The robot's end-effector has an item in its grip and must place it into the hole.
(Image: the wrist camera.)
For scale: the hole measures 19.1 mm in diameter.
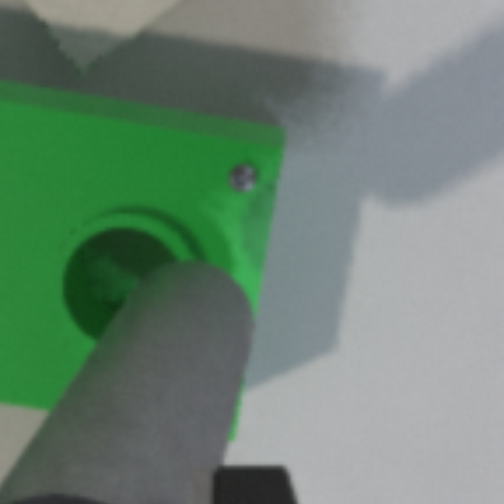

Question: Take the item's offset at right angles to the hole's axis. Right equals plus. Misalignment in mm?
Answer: 11 mm

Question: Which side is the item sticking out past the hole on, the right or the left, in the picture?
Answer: right

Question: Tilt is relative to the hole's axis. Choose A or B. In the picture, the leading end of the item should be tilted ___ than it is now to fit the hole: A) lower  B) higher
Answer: B

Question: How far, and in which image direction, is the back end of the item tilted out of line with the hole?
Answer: 2° to the left

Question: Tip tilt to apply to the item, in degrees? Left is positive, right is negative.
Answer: +2°
